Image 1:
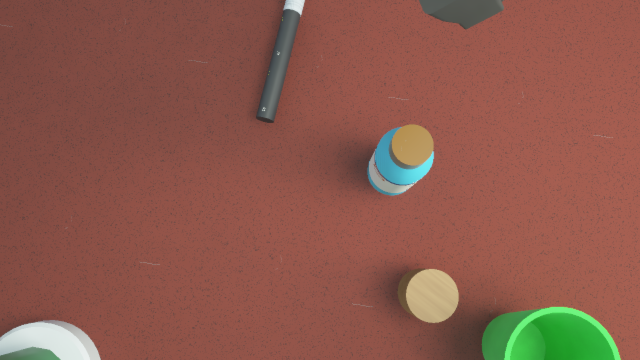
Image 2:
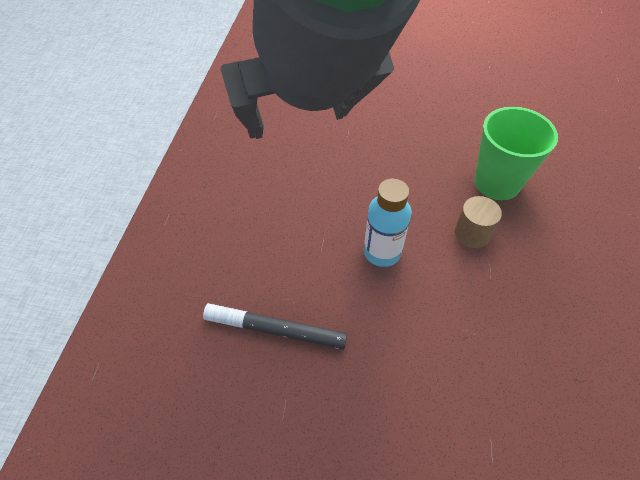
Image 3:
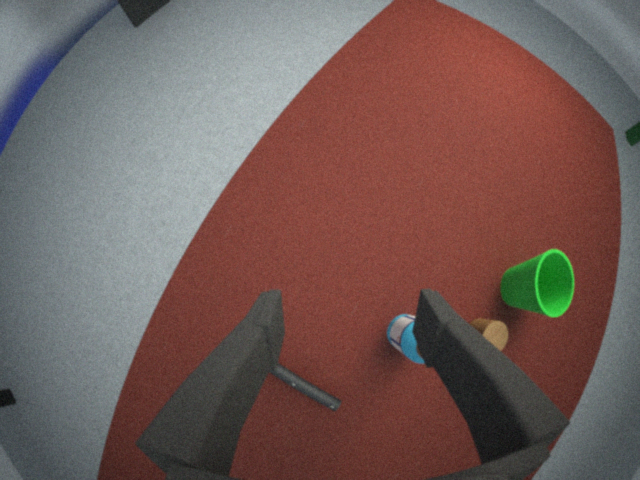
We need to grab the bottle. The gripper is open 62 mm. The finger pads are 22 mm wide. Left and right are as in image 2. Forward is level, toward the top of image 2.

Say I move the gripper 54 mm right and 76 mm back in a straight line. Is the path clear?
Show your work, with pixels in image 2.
Path of the gripper's tip: (295, 114) to (368, 186)
Height above the table: 181 mm to 181 mm
Nothing is in the way.
Answer: Yes.
